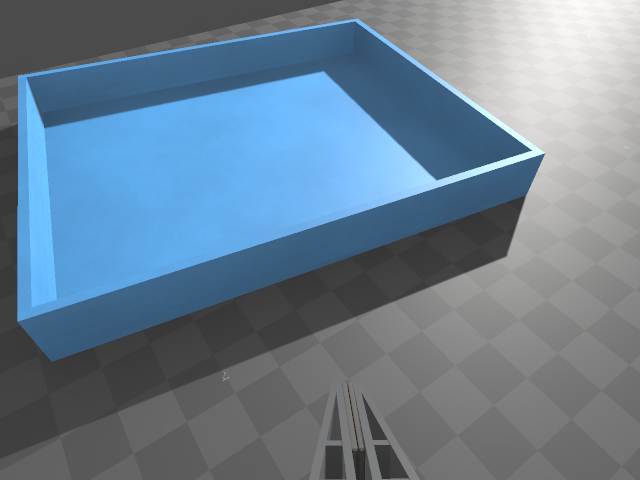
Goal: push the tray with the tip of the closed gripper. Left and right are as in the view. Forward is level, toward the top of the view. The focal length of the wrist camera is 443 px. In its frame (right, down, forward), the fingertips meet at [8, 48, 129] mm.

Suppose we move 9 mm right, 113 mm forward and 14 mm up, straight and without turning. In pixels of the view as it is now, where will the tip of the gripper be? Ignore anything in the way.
[357, 144]

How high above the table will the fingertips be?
28 mm

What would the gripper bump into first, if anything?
The tray

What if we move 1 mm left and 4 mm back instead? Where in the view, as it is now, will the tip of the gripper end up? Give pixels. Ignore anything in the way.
[343, 417]
